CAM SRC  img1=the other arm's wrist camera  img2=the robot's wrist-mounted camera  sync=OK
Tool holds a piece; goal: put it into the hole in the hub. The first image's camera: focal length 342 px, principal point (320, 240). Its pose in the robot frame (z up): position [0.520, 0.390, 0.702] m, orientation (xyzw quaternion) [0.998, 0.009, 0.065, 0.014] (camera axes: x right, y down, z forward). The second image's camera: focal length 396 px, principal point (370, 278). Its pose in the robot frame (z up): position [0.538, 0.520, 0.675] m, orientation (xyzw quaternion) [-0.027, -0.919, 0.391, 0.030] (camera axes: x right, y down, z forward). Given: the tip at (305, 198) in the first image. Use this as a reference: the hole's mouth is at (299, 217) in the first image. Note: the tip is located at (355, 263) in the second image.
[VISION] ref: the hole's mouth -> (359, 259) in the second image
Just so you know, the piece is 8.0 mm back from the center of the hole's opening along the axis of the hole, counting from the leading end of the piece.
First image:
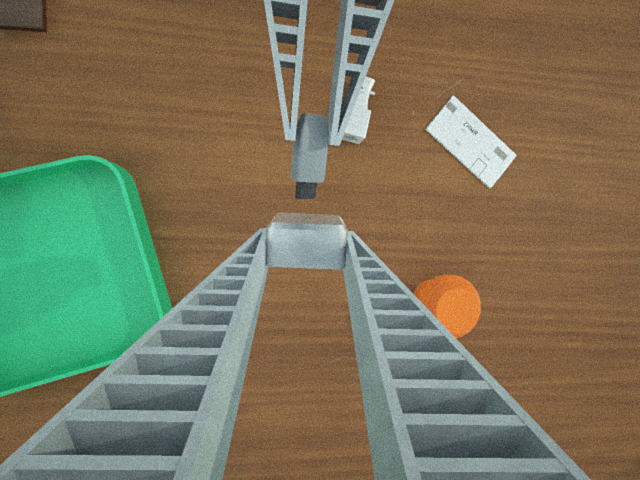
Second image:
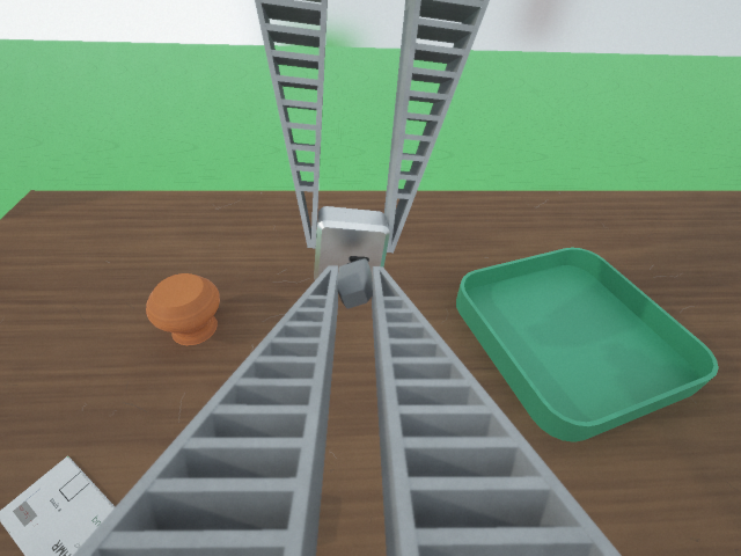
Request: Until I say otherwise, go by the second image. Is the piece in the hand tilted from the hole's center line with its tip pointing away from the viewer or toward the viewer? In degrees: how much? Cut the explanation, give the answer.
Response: 9° away

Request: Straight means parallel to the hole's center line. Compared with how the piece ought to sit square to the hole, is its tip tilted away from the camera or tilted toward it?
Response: Away from the camera

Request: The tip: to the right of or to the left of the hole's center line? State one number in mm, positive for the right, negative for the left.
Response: -2

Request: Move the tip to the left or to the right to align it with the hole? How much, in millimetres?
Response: 2 mm right

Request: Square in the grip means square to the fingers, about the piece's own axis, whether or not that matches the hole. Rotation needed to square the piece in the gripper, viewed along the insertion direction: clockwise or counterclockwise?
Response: Clockwise

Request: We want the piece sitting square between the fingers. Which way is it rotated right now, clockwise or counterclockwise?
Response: Right now it's rotated counterclockwise, by 20°.

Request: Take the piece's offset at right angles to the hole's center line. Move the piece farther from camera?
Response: Yes

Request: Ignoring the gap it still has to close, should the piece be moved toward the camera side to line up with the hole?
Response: No

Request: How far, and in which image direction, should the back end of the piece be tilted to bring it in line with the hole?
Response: 2° to the right

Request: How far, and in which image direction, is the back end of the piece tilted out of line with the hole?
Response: 2° to the left

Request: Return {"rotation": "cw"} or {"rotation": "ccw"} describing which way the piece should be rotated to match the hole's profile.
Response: {"rotation": "cw"}

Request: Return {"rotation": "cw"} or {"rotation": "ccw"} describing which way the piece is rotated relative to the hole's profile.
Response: {"rotation": "ccw"}
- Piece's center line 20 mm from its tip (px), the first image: (310, 144)
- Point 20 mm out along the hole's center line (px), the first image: (300, 166)
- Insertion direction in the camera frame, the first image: [-0.04, 0.98, 0.21]
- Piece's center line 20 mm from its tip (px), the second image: (355, 285)
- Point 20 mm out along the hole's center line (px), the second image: (361, 286)
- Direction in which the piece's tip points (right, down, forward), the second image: [-0.03, -0.42, 0.91]
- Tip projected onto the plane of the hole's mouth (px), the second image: (354, 253)
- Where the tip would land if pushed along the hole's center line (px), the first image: (304, 218)

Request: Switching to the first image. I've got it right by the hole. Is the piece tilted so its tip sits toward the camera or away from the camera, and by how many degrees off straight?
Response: Tip away from the camera, 8°
